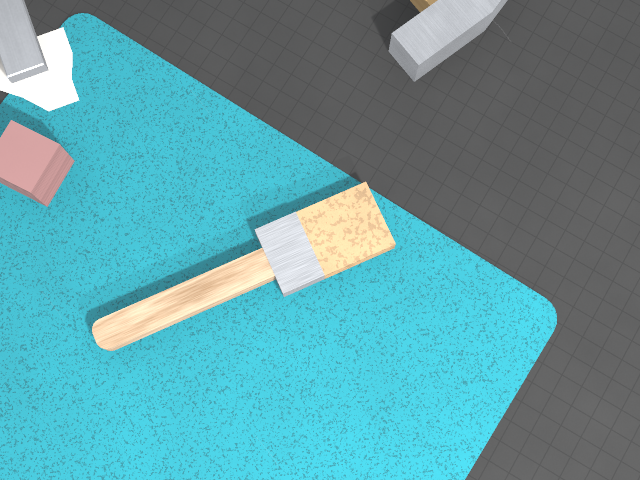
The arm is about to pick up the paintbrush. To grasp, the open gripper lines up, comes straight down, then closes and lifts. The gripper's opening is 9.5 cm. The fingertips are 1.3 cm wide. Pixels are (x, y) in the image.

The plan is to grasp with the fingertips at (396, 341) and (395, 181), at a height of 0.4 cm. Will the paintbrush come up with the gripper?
No
